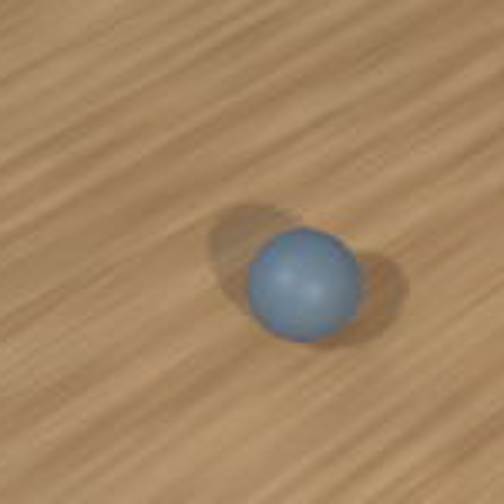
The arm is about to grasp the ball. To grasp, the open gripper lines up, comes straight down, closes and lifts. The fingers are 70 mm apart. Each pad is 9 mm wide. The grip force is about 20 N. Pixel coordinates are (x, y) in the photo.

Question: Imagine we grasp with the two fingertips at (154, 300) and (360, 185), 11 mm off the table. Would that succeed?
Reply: No.
